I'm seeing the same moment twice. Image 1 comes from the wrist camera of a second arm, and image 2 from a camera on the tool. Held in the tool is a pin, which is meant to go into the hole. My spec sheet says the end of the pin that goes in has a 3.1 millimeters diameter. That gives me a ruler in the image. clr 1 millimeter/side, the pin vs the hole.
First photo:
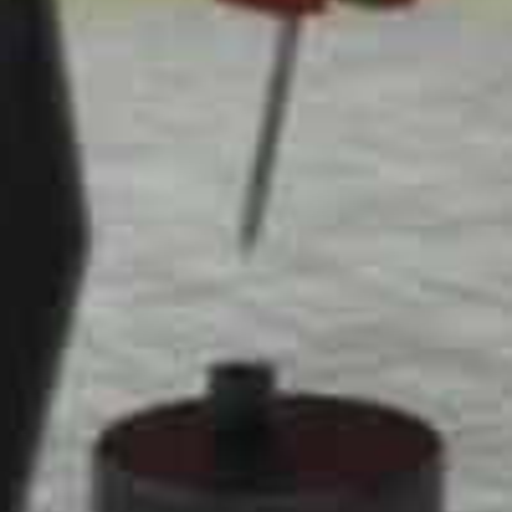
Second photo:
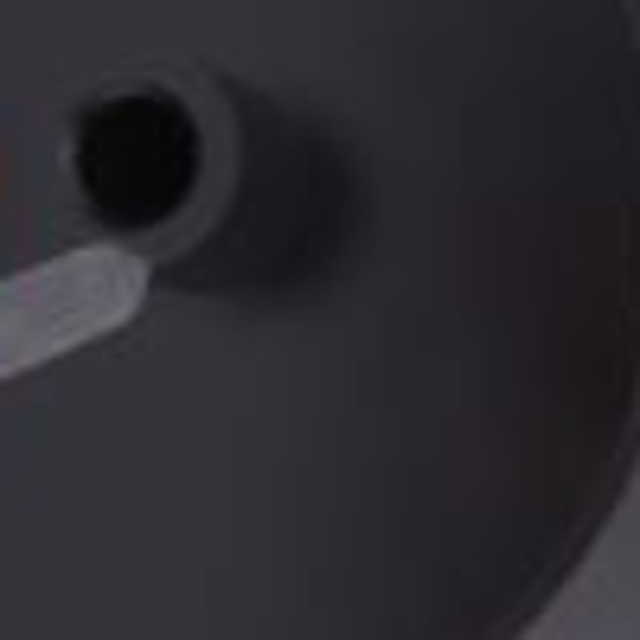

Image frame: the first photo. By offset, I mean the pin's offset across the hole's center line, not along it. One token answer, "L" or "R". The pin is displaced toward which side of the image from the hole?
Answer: R

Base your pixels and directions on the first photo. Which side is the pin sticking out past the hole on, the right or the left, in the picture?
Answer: right

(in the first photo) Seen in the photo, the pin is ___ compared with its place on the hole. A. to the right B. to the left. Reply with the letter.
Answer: A

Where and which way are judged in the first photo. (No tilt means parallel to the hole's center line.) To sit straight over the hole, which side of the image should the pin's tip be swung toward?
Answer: Right

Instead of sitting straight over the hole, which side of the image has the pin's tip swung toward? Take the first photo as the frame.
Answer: Left

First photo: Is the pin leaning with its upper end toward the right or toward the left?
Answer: Its upper end is leaning toward the right.

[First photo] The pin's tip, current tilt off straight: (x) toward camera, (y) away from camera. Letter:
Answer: x

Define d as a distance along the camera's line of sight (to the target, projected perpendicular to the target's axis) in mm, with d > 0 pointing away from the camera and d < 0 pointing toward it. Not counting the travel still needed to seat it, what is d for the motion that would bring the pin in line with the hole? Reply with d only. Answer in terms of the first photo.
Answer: -8

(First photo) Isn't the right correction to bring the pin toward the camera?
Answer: Yes

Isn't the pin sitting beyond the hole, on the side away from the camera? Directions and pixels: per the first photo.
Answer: Yes
